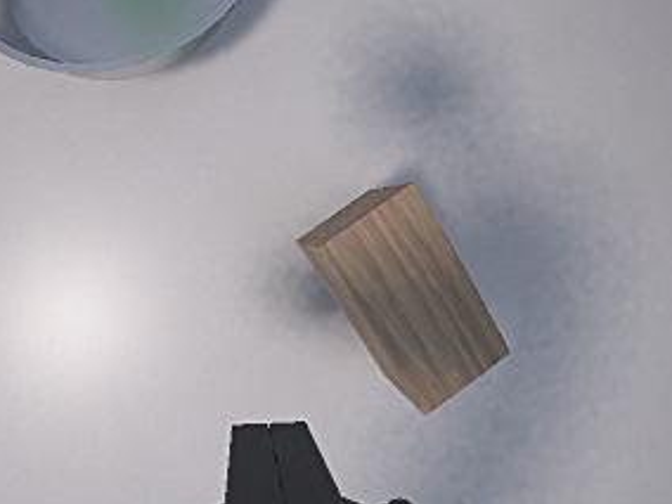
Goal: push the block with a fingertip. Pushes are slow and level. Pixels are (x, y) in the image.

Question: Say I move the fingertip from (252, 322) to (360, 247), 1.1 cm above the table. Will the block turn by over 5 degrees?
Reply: Yes.
